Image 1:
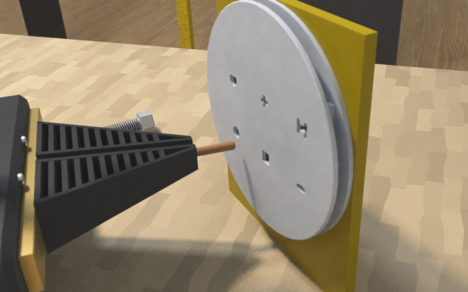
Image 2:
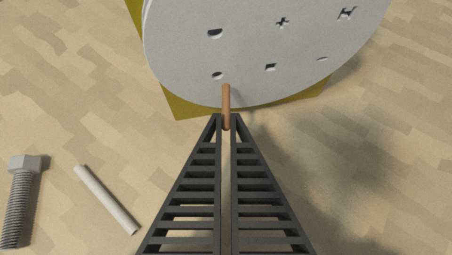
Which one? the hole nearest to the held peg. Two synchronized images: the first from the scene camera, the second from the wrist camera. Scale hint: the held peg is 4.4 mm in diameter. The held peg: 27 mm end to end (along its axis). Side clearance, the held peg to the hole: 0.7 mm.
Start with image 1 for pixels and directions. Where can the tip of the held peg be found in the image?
(234, 145)
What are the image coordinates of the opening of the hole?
(236, 132)
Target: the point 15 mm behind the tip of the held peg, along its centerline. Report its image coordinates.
(205, 150)
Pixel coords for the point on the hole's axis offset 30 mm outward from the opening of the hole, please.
(181, 148)
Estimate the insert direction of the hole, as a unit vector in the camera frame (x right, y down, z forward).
[0.88, -0.28, 0.38]
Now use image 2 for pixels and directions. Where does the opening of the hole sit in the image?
(217, 75)
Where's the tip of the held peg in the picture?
(225, 84)
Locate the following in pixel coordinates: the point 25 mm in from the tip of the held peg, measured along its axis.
(225, 126)
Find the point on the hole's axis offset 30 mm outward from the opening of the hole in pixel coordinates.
(228, 127)
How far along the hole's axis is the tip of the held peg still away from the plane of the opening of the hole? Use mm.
3 mm
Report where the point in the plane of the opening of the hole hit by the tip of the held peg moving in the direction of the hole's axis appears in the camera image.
(224, 79)
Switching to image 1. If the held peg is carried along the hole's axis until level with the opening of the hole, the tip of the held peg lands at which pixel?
(240, 143)
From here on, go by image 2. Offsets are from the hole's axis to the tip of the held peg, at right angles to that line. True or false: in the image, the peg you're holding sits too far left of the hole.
False
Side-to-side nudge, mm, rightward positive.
-3 mm
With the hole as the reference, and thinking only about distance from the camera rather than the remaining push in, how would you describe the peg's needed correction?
Closer to the camera
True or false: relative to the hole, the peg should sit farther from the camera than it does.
False
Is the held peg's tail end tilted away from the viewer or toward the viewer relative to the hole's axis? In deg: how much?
Toward, 2.2°
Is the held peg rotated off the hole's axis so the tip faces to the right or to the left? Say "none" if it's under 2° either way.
Right
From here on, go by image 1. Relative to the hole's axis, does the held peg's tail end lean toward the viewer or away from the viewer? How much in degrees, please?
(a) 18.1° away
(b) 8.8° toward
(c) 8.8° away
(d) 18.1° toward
c
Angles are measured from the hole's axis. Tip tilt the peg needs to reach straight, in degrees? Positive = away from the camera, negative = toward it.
+8.8°
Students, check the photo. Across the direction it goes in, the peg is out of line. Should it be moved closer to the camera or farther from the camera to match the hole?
Farther
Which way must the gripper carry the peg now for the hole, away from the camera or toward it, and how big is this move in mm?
Away from the camera, 1 mm.
